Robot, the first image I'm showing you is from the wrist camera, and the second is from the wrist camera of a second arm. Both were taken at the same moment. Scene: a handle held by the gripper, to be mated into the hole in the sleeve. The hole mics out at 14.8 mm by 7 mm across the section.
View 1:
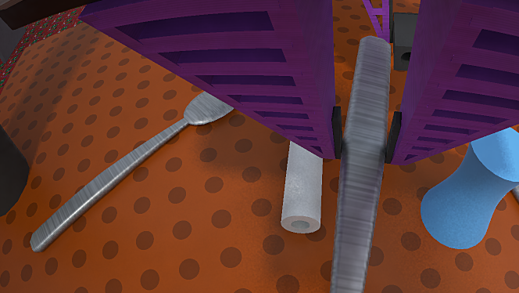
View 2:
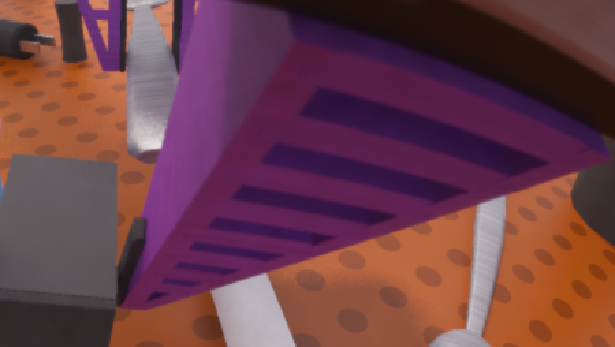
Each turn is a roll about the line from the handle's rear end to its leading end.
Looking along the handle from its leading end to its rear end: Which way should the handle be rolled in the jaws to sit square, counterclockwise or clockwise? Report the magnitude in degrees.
12 deg clockwise
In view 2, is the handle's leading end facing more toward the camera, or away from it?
toward
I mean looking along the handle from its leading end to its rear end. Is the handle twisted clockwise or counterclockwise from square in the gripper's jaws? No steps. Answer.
counterclockwise
